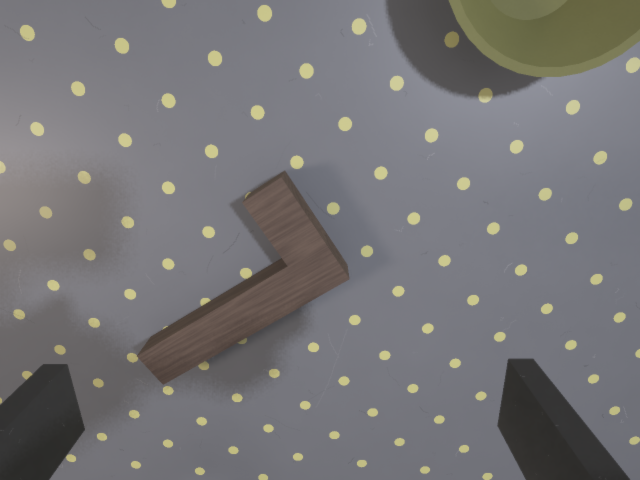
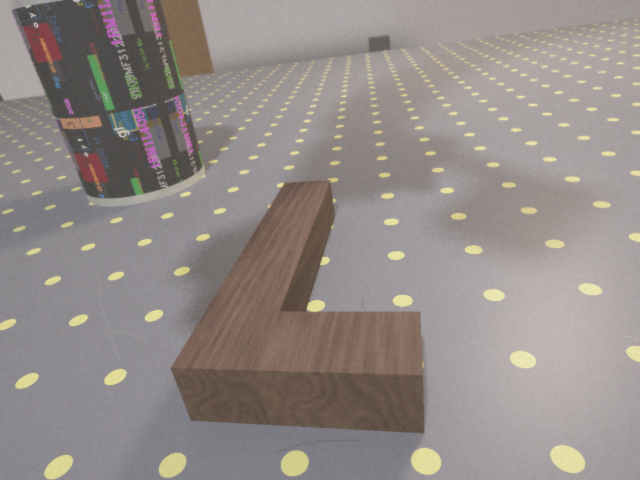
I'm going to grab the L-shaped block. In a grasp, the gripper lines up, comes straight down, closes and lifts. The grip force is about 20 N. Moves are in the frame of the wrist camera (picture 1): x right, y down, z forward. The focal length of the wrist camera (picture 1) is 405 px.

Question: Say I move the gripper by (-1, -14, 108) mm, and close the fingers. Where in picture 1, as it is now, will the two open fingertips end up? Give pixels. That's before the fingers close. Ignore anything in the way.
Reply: (201, 287) and (406, 284)

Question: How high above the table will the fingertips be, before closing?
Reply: 5 mm

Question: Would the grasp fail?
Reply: No

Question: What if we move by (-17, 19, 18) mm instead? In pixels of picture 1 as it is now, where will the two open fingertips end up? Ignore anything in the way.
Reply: (56, 435) and (414, 432)

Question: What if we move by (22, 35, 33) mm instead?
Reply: (202, 461) and (522, 458)

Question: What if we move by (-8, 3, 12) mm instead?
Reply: (77, 388) and (453, 384)

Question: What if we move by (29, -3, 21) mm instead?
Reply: (215, 357) and (564, 353)
